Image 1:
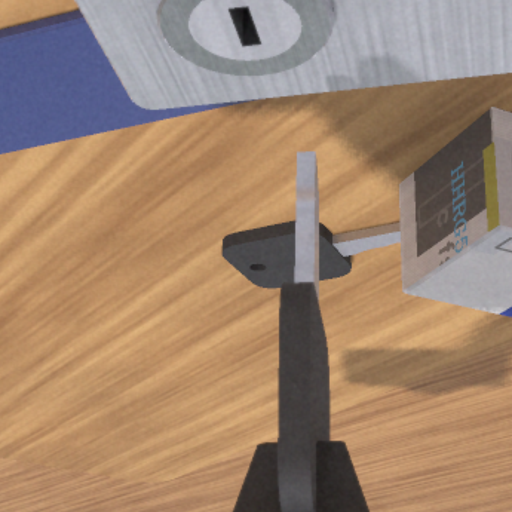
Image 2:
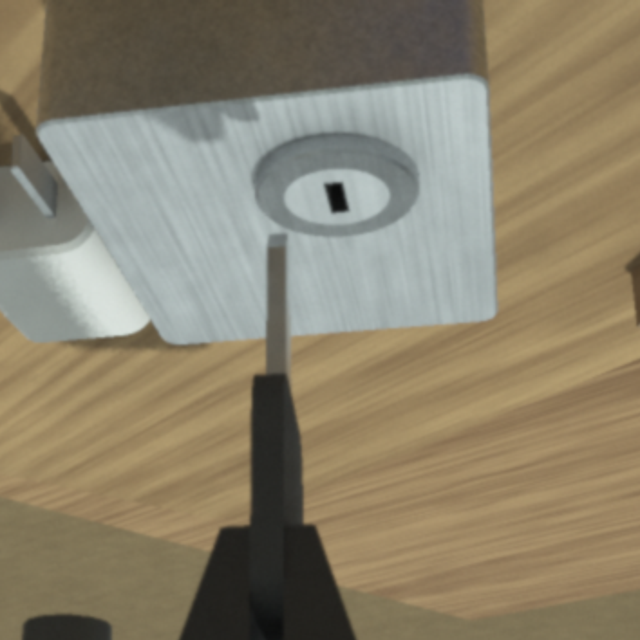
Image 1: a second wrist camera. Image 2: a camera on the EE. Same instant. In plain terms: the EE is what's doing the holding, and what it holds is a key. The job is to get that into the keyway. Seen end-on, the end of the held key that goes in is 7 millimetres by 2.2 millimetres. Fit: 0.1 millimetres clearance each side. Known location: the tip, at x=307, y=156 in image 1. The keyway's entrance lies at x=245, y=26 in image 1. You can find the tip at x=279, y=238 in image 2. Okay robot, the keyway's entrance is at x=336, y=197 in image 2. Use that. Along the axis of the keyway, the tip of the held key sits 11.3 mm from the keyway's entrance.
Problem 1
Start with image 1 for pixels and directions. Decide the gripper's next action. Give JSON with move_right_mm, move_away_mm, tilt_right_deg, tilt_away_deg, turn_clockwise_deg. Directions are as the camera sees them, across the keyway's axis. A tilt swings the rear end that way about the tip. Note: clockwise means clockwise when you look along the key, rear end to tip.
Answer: {"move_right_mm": -7.4, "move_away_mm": -9.5, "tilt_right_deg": 0, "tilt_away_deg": 0, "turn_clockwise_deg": -5}
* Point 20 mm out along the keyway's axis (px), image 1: x=241, y=179
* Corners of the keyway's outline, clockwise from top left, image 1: x=227, y=8, x=248, y=5, x=261, y=44, x=242, y=46
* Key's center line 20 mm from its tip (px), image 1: x=306, y=310
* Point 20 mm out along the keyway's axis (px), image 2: x=339, y=345
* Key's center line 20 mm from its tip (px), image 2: x=279, y=402
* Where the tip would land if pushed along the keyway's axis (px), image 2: x=279, y=153
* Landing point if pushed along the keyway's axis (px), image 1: x=307, y=76
